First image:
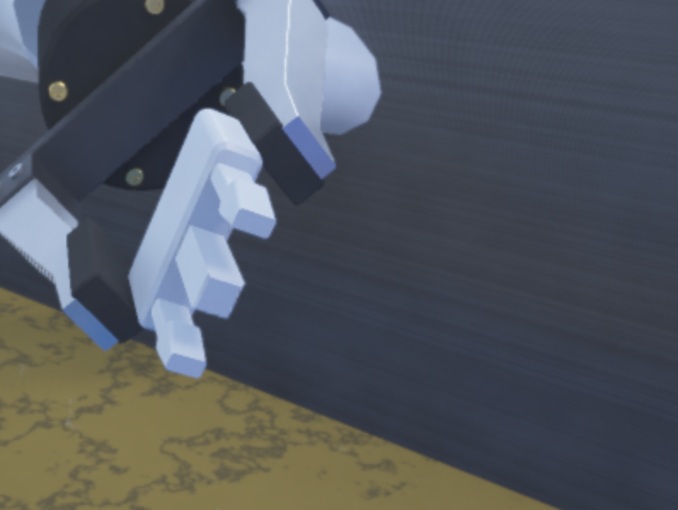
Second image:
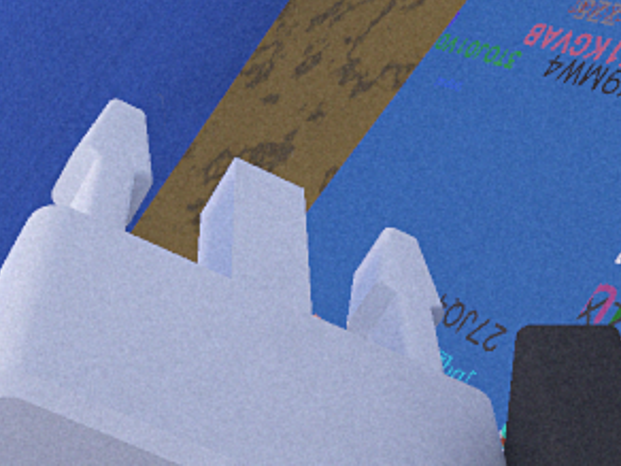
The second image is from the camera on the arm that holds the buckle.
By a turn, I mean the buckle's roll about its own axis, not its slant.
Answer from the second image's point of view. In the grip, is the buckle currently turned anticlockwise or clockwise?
clockwise
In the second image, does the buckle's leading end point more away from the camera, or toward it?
away
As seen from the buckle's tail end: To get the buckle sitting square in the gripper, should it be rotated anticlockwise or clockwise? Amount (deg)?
anticlockwise, 28 deg
